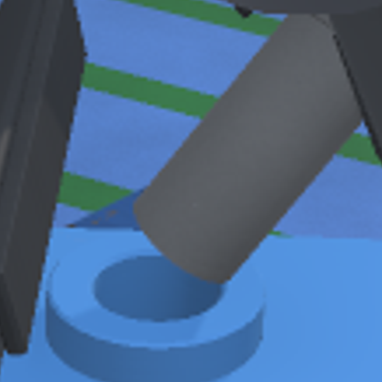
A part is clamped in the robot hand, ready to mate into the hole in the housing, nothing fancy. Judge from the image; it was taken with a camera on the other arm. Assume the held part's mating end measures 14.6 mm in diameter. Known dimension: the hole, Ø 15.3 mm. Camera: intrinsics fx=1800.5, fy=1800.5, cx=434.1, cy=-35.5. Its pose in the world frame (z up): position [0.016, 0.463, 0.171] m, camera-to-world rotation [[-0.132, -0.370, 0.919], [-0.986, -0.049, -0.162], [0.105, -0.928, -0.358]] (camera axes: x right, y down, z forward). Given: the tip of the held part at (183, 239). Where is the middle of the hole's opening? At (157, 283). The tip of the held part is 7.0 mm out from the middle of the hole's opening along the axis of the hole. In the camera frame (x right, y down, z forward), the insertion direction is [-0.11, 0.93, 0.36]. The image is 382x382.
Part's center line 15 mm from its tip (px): (261, 145)

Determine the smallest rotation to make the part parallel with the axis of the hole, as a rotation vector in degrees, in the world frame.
[-33, -1, 0]
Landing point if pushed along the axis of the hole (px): (180, 290)
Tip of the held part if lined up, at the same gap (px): (160, 233)

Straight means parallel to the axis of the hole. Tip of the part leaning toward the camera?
Yes

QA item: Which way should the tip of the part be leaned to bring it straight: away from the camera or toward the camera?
The tip should be leaned 3° away from the camera.

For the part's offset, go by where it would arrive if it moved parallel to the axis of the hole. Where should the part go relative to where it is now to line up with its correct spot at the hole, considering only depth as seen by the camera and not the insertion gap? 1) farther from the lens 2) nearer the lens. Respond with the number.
1
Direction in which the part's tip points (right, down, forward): [-0.63, 0.75, 0.19]

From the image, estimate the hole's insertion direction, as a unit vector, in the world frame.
[0.00, 0.00, -1.00]

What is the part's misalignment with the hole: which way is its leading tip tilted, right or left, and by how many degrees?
Left, 33 degrees
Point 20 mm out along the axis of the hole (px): (166, 135)

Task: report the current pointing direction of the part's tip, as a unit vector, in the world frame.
[-0.02, 0.55, -0.83]
